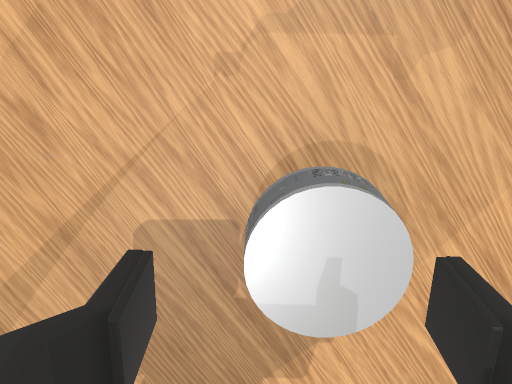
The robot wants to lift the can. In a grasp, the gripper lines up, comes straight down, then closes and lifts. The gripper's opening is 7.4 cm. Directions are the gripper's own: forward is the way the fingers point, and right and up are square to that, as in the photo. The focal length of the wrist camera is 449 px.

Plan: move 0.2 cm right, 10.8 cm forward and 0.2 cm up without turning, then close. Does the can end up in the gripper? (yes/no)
no

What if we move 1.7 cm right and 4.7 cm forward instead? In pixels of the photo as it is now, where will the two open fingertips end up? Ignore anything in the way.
[229, 220] and [430, 224]

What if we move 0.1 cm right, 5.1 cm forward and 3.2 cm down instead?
[191, 287] and [375, 291]

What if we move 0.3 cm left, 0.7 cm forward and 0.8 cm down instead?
[151, 297] and [406, 302]
